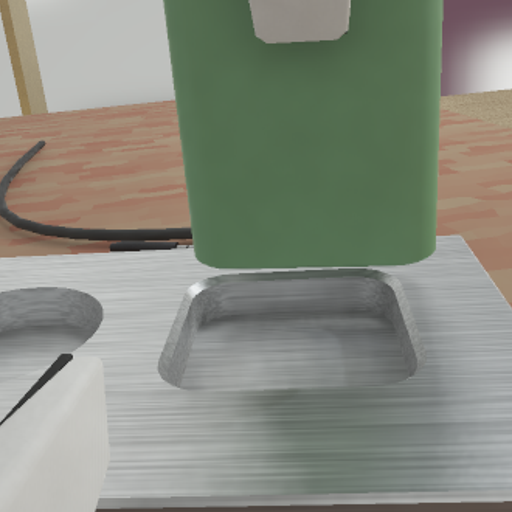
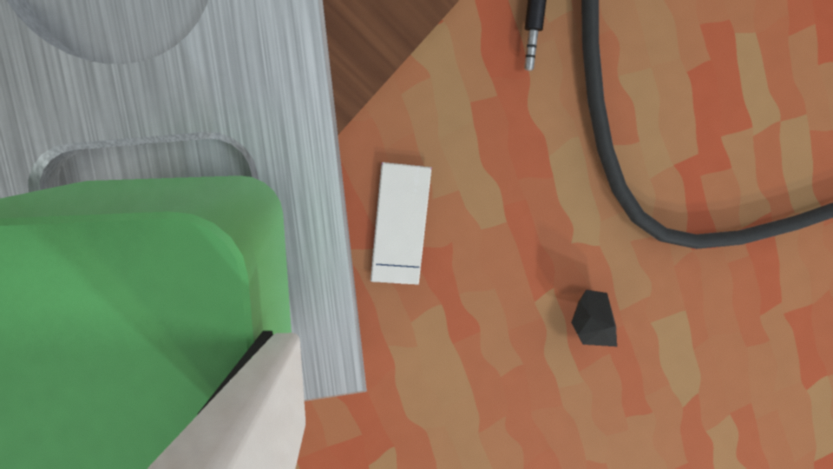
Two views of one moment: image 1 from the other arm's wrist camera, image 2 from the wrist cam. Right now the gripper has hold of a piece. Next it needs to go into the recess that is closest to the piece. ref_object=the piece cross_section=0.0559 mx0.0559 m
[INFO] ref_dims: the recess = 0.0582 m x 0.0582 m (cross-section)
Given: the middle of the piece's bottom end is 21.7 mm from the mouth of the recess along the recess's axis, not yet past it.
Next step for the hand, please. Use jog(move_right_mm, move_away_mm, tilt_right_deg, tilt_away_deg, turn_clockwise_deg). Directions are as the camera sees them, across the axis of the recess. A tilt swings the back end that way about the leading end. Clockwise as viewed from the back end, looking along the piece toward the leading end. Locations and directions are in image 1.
jog(-7.7, -9.9, 0, 0, -4)
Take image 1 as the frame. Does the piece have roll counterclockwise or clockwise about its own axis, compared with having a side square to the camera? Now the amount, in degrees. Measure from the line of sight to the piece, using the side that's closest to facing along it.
clockwise, 3.1 degrees
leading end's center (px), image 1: (315, 226)
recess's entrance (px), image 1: (290, 319)
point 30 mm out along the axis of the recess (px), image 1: (283, 209)
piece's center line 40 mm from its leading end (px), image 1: (308, 67)
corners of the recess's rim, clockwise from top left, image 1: (197, 278), (389, 269), (426, 379), (156, 387)
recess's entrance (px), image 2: (157, 244)
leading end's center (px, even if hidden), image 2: (178, 285)
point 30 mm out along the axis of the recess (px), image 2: (119, 269)
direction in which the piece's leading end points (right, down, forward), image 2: [-0.16, -0.19, 0.97]
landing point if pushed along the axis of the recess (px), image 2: (197, 265)
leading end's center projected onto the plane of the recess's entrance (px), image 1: (319, 300)
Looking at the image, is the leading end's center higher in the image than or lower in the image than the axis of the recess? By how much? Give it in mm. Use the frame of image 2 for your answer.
lower, 6.7 mm
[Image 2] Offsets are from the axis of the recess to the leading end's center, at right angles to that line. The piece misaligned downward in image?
Yes
